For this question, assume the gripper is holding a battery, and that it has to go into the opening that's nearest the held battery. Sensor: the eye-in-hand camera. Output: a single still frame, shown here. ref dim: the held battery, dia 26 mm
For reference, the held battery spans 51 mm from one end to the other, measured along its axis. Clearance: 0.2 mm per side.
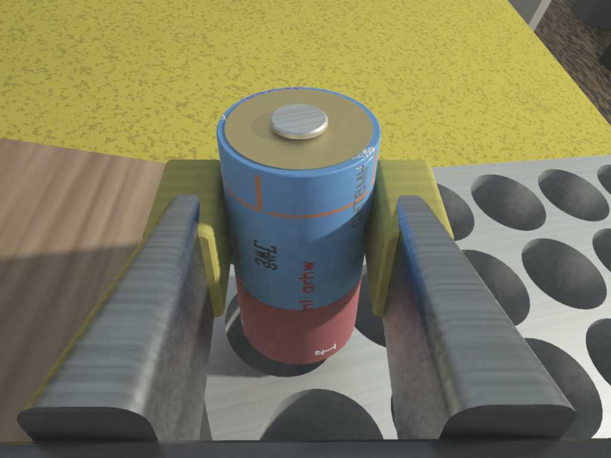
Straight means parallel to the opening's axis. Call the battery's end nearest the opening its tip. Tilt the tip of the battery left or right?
Left
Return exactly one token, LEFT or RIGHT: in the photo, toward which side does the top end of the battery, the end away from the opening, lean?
LEFT
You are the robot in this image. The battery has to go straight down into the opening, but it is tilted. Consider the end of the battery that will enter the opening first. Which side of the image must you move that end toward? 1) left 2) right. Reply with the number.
1
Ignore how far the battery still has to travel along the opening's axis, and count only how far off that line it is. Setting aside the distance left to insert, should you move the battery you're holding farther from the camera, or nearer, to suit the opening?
Nearer
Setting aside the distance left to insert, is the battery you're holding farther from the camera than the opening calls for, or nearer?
Farther
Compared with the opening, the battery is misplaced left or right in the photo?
Right
